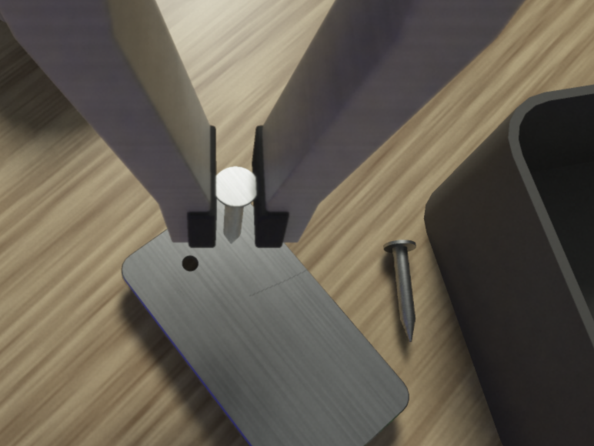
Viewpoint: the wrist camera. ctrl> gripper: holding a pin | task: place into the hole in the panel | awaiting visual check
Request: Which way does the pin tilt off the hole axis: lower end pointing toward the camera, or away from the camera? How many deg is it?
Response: 4 deg toward
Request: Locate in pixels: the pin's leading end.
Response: [231, 242]
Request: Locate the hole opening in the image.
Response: [190, 263]
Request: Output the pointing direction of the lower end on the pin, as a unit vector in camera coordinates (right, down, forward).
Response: [0.00, 0.48, 0.87]
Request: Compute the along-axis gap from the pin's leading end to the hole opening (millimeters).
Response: 24
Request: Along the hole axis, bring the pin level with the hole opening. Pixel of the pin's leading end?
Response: [220, 270]
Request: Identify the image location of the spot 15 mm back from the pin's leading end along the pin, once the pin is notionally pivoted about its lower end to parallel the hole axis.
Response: [239, 221]
